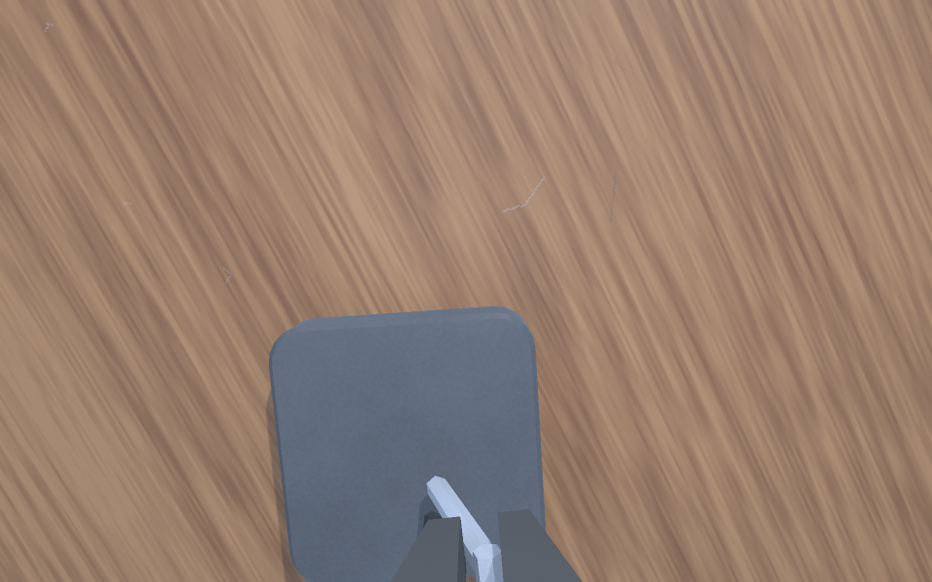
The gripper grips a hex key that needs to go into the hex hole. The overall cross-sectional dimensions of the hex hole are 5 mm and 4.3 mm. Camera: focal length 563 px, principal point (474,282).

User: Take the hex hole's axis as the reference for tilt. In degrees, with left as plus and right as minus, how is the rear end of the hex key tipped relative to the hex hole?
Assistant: -17°
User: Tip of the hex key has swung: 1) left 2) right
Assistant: 1
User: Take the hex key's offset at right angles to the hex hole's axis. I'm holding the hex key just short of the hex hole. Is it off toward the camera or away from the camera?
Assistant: It's off toward the camera.
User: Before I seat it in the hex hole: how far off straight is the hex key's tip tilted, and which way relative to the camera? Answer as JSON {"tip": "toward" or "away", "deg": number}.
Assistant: {"tip": "away", "deg": 7}
